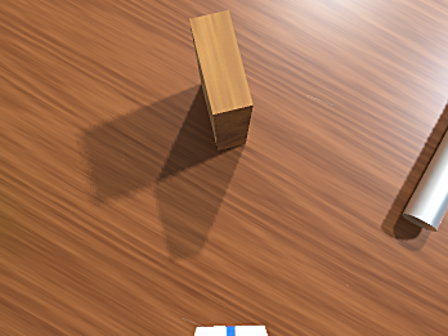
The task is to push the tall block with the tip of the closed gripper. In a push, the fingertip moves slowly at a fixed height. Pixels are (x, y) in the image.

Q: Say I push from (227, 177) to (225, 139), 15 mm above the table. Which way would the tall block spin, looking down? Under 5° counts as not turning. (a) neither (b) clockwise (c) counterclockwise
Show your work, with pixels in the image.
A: In the image, it goes mostly up.
The center of mass is at (222, 92). Projected to the push's height, it's at (223, 107).
The push's line passes through the center of mass.
Pushing up, through the center of mass, slides it with almost no turn.
Answer: a
